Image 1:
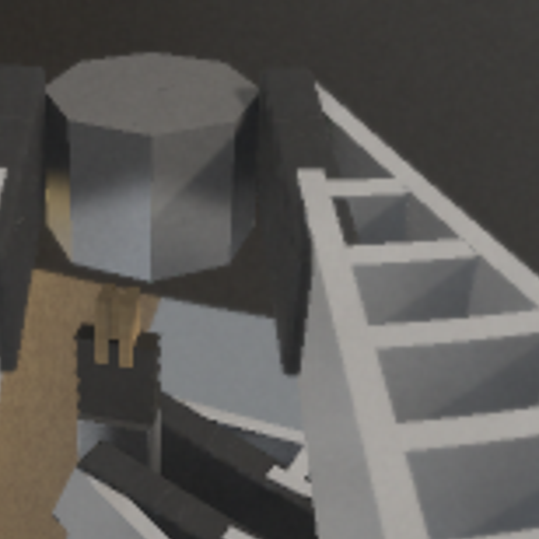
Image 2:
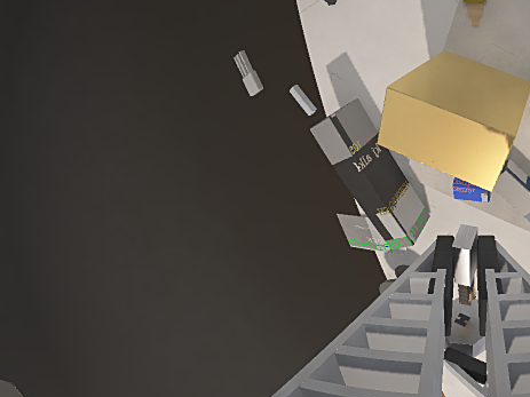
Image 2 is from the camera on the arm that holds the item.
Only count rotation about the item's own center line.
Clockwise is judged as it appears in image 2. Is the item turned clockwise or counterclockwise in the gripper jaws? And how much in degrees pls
16° clockwise
